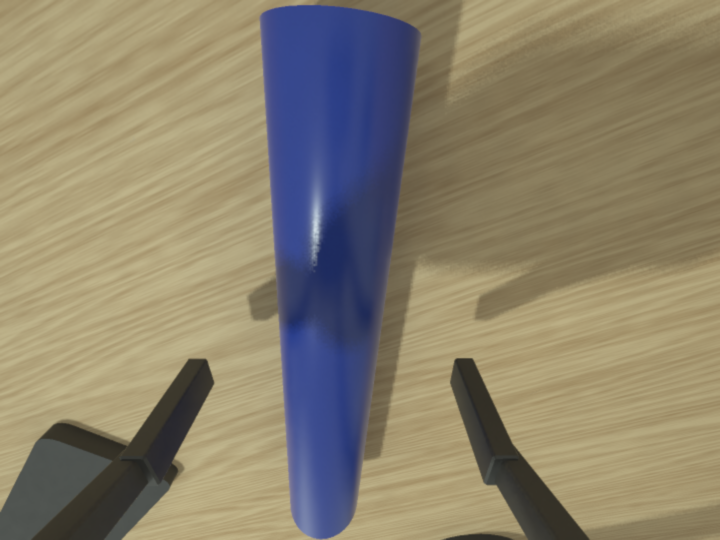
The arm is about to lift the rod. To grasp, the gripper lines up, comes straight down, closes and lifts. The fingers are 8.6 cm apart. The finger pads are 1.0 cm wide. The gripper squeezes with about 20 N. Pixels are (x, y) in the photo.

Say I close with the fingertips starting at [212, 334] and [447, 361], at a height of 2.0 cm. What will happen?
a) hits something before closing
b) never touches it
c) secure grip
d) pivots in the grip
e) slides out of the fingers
c
